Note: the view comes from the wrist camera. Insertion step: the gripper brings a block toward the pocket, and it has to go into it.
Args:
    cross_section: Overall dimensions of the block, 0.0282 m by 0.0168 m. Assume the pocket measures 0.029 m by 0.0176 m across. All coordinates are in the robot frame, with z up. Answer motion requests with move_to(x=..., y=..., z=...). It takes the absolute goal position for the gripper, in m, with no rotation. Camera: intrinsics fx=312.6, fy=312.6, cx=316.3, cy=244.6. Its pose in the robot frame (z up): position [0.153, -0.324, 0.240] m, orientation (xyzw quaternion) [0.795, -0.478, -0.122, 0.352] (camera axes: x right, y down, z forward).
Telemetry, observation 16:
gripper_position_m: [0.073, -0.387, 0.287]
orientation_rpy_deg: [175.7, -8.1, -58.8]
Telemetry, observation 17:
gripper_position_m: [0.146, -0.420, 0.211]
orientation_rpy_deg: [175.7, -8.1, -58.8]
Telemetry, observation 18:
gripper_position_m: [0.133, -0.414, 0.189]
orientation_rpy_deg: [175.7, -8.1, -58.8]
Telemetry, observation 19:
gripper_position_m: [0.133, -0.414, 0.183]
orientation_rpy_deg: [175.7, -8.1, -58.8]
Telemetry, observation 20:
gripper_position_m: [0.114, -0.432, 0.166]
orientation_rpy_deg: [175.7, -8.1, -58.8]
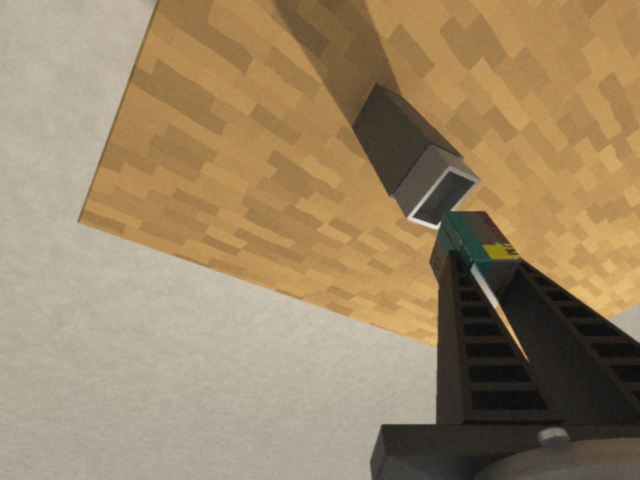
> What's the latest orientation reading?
[175.7, -8.1, -58.8]
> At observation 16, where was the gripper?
[0.073, -0.387, 0.287]
